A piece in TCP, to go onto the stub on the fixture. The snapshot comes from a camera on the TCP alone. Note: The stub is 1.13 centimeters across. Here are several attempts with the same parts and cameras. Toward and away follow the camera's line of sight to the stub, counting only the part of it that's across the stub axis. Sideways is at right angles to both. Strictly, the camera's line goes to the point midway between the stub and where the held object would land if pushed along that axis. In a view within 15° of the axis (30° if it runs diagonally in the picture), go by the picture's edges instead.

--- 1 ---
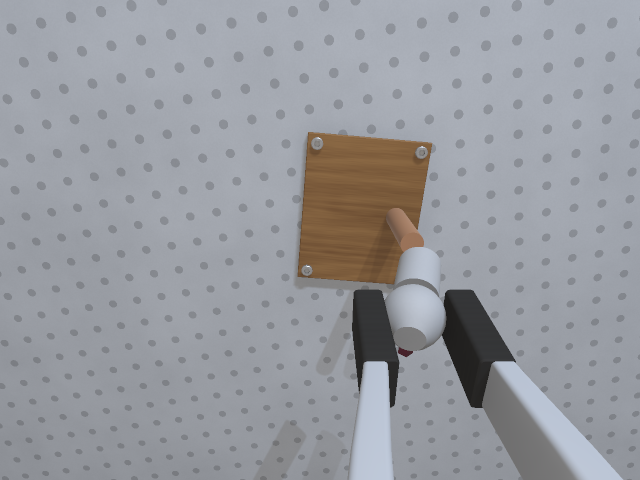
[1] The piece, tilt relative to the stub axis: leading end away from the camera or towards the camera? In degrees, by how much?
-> towards, 2.2 degrees
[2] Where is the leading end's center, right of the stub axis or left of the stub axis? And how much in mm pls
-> left, 1.8 mm
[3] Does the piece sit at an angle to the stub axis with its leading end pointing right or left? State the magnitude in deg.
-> right, 20.3 degrees
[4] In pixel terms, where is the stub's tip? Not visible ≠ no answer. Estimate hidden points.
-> (412, 243)
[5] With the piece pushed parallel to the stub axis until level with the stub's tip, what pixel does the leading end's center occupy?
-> (409, 247)

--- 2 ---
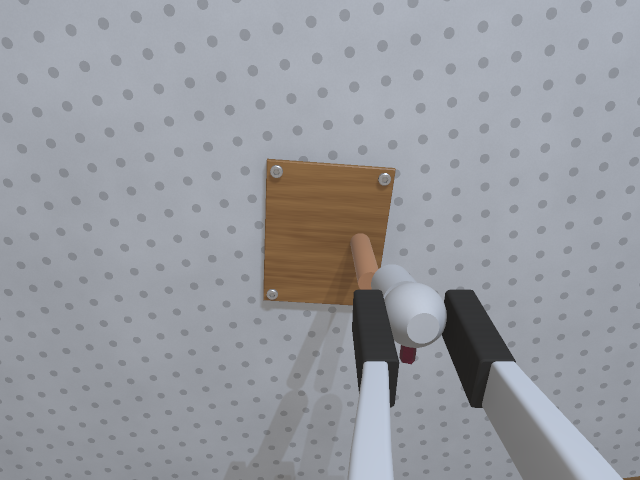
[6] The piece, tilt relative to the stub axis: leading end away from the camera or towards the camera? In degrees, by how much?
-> away, 9.2 degrees
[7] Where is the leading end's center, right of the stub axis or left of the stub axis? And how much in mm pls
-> right, 9.0 mm
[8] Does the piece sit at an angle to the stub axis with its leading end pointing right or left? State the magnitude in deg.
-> left, 6.4 degrees
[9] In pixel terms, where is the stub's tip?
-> (370, 282)
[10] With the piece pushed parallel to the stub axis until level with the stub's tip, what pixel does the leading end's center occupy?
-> (386, 271)

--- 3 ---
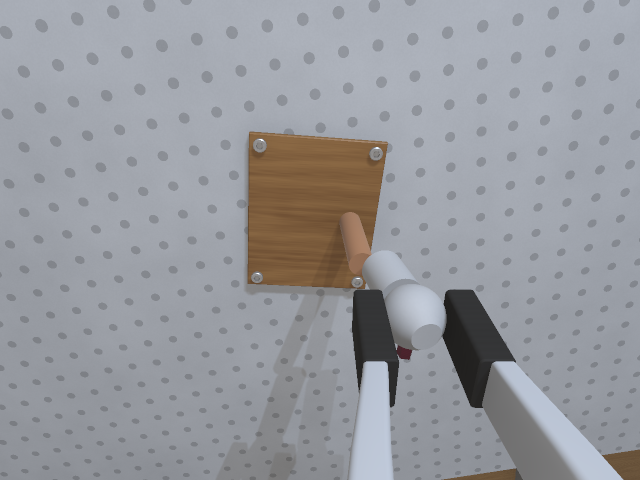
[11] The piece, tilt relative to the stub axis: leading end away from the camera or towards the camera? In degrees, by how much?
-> towards, 3.9 degrees
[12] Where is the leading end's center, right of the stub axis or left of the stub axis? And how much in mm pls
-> right, 7.7 mm
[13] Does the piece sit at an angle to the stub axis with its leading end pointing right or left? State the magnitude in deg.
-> left, 8.3 degrees
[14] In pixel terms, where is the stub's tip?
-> (361, 264)
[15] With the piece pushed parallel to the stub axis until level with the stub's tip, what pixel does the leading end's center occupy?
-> (379, 263)

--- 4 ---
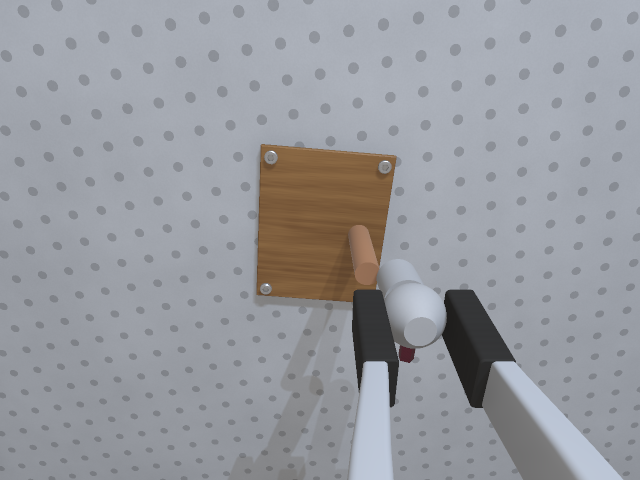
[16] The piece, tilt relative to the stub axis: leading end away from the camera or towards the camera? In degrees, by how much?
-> away, 4.4 degrees
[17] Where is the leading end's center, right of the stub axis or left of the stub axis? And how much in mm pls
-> right, 11.7 mm
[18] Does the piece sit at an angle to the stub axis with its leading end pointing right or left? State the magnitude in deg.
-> left, 1.4 degrees
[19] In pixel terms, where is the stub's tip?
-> (367, 273)
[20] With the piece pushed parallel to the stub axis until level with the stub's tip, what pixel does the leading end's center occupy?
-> (396, 276)

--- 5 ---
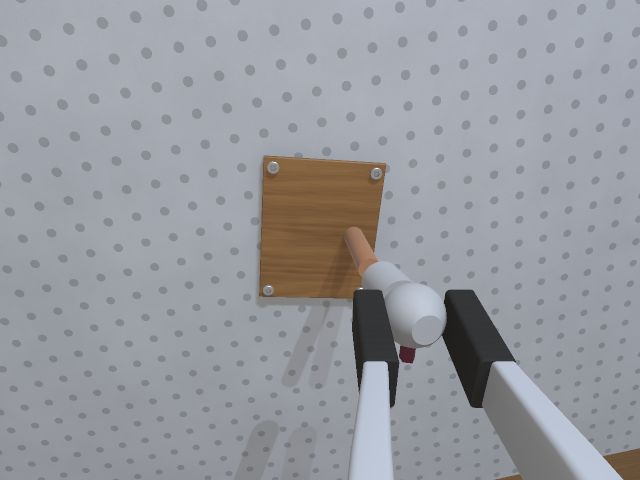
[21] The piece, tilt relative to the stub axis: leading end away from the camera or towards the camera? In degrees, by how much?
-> away, 1.7 degrees
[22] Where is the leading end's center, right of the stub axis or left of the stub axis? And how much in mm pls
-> right, 2.3 mm
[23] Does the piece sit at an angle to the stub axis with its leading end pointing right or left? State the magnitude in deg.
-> left, 7.8 degrees
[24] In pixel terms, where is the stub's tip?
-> (369, 269)
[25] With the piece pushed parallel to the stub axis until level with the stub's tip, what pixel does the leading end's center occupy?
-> (370, 259)

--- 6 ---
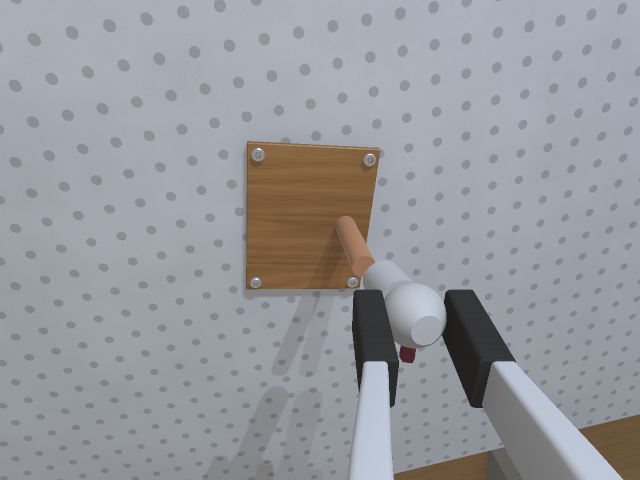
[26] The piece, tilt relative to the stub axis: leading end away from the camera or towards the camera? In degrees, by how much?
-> away, 7.7 degrees
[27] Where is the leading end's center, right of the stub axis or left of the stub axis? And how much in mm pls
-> right, 4.8 mm
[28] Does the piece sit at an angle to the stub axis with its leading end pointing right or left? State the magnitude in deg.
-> left, 6.8 degrees
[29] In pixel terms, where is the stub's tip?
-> (364, 266)
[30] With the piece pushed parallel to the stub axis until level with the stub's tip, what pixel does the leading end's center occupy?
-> (375, 265)

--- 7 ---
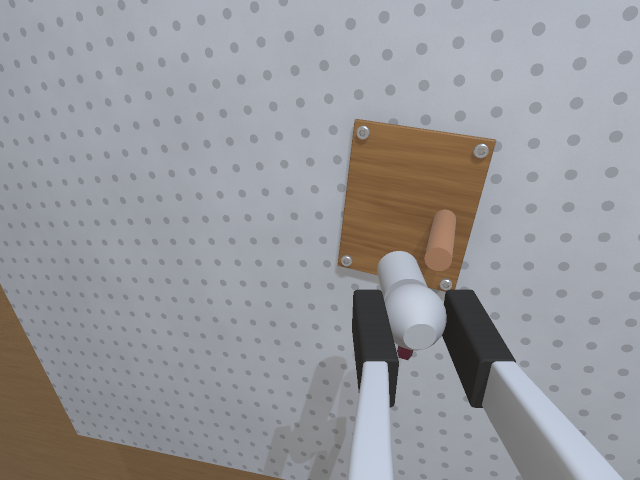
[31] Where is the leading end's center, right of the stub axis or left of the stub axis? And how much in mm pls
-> left, 15.6 mm
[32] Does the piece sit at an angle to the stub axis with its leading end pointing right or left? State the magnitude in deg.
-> left, 18.6 degrees
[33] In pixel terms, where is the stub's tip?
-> (438, 259)
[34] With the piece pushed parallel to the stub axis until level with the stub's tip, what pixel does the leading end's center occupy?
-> (398, 264)

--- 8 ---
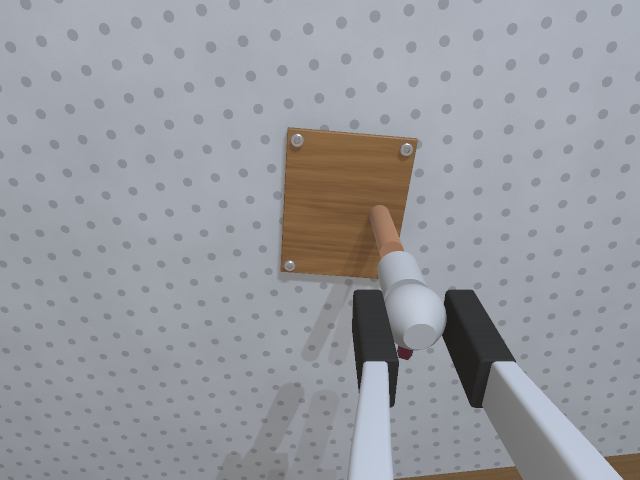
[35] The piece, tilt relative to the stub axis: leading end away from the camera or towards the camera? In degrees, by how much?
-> 0.0 degrees
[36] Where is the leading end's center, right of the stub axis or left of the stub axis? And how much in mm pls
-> 0.0 mm
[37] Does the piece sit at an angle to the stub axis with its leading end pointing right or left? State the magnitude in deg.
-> 0.0 degrees
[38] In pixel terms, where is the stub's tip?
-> (391, 252)
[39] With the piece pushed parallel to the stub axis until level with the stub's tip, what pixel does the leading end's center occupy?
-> (391, 252)
